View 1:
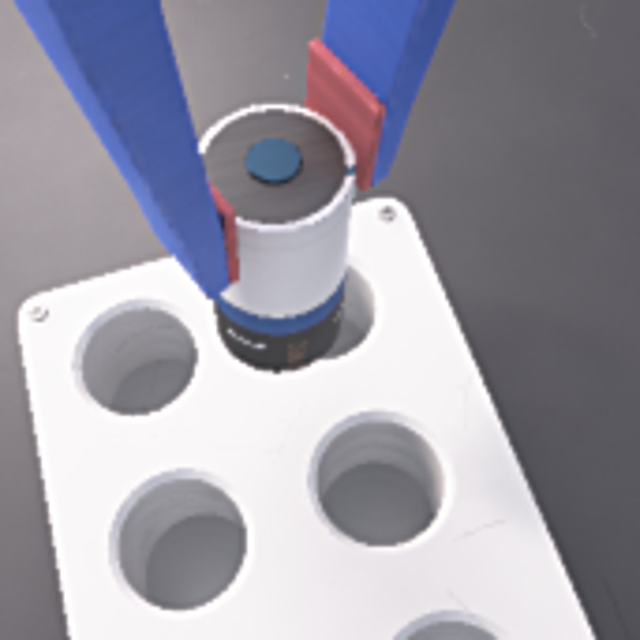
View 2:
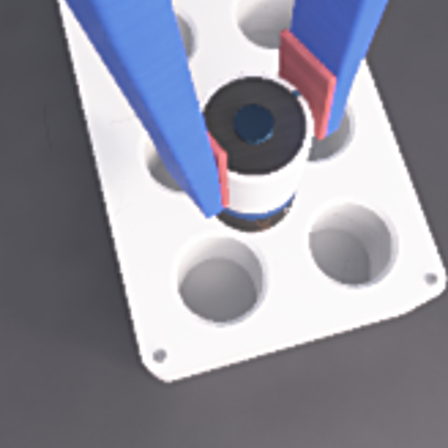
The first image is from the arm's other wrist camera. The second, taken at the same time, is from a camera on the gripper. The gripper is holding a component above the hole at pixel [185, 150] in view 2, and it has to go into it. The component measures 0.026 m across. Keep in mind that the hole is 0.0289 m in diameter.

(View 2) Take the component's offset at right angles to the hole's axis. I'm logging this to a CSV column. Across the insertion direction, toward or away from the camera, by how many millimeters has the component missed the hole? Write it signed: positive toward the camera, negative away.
24.4
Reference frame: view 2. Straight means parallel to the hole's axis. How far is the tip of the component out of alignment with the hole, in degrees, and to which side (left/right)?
3 degrees, right
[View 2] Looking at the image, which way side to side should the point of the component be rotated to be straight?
Left
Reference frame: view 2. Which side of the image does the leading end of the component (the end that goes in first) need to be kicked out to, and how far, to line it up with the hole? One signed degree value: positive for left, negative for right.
3°
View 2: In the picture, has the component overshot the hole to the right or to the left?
It has overshot to the right.
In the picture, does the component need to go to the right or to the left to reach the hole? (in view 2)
It needs to go to the left.
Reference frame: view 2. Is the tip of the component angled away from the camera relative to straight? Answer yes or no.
yes
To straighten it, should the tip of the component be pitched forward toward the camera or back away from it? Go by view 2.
The tip should be pitched forward toward the camera.
